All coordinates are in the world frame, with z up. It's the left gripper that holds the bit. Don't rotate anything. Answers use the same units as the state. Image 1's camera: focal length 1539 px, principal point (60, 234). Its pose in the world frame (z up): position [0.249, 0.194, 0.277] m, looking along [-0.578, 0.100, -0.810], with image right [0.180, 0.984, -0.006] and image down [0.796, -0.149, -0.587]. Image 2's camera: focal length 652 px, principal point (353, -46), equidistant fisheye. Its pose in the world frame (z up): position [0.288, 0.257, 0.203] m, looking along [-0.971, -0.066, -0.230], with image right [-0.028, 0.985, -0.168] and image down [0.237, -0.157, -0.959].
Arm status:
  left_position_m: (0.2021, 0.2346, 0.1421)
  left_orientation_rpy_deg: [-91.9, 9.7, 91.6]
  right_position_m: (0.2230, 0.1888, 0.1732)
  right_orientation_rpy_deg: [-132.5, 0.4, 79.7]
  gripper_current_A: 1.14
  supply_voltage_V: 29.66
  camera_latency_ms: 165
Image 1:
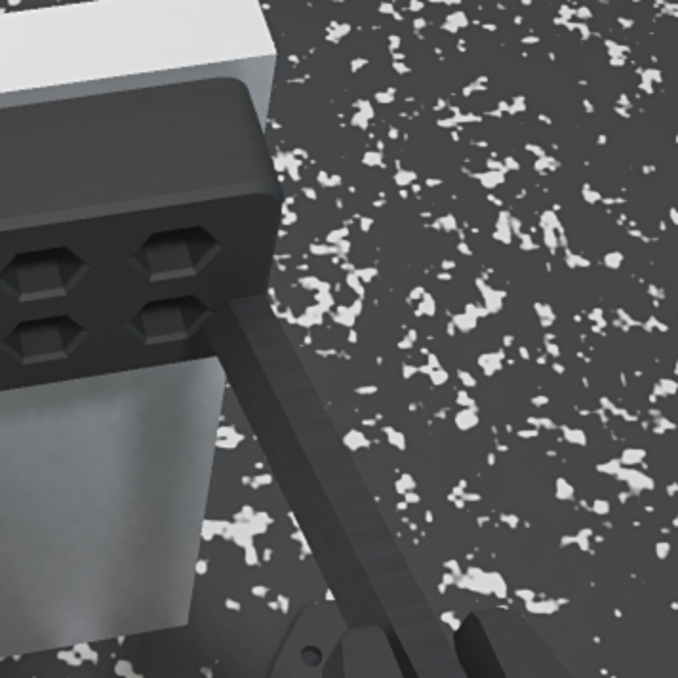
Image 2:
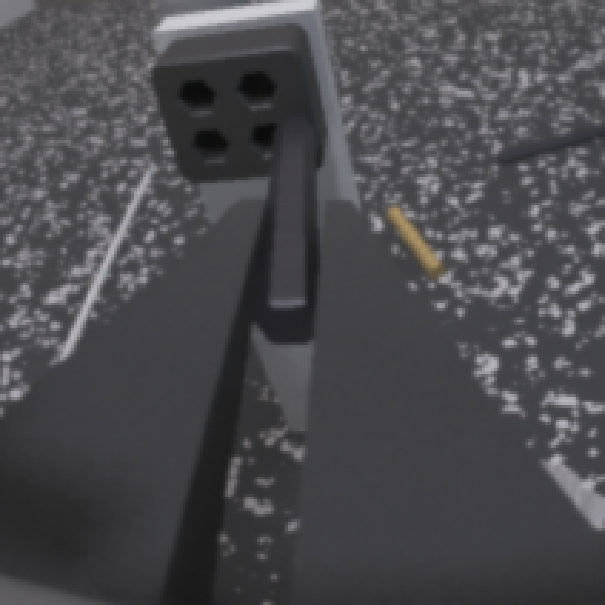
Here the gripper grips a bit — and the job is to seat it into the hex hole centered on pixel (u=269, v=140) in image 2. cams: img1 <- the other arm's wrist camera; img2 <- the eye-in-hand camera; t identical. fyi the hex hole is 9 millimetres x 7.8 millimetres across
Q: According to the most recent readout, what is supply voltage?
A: 29.66 V
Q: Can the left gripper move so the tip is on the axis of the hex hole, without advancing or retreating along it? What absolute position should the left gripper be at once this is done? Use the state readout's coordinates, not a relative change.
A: (0.2021, 0.2278, 0.1389)
